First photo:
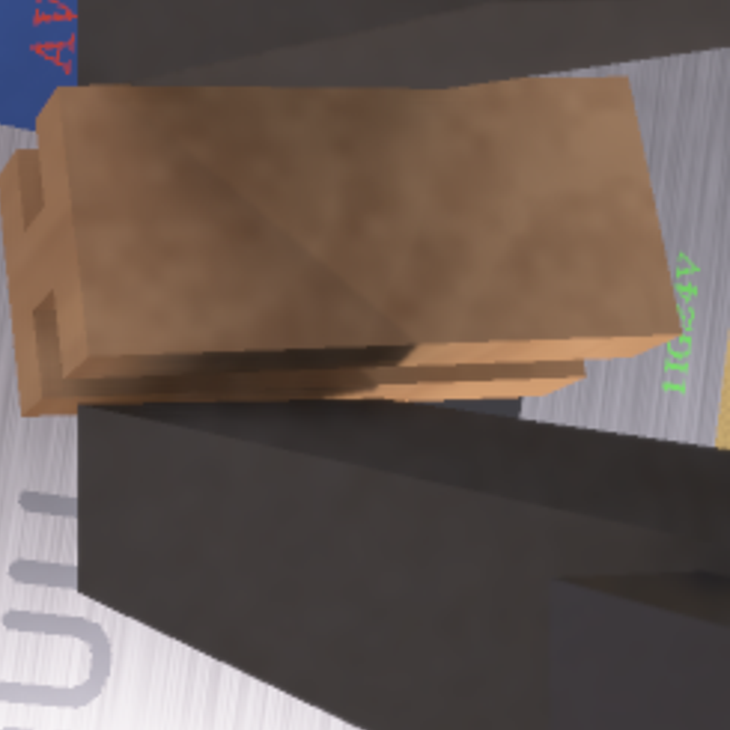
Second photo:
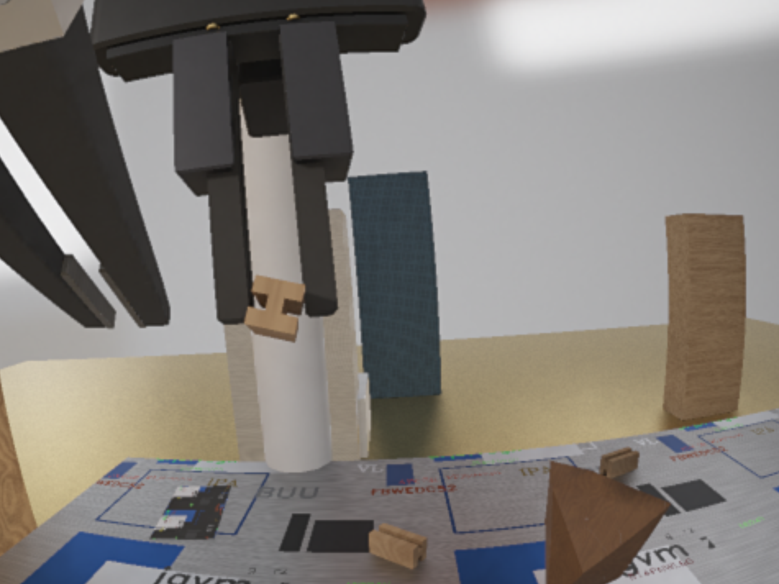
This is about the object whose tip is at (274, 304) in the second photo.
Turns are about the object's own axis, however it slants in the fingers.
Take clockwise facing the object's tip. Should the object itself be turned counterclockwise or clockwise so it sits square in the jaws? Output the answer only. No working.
Counterclockwise
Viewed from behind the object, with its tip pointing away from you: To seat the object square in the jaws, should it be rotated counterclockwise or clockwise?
Clockwise
